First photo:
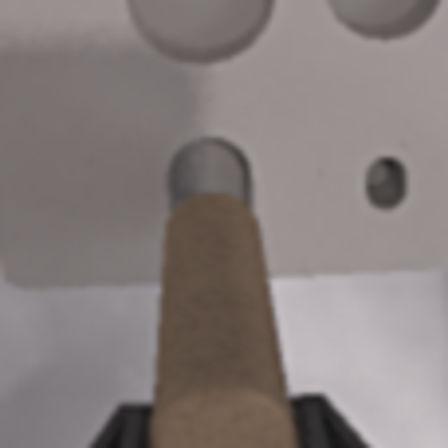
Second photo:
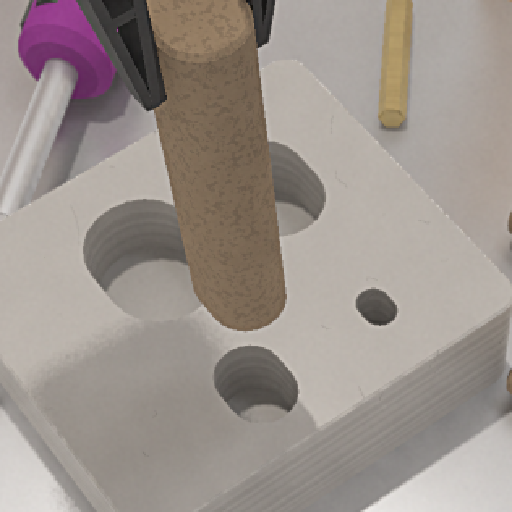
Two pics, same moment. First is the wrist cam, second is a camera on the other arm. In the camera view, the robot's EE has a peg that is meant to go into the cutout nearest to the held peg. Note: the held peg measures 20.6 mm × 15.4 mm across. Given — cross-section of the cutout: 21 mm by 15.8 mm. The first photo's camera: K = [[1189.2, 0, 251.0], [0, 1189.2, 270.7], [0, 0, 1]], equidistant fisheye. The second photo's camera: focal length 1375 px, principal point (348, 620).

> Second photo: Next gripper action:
It's lined up and straight, so slide it straight in.
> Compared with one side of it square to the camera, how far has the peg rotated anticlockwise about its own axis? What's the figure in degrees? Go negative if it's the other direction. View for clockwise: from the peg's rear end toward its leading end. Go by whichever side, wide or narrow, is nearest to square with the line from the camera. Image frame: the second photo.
27
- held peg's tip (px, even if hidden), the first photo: (213, 252)
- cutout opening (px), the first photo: (210, 192)
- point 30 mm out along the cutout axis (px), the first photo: (213, 244)
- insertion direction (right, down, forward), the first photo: [-0.05, -0.35, 0.94]
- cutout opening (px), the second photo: (255, 383)
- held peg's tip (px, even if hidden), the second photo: (239, 291)
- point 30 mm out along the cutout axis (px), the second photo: (241, 303)
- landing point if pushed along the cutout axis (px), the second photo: (255, 383)
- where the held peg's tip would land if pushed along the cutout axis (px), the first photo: (210, 191)
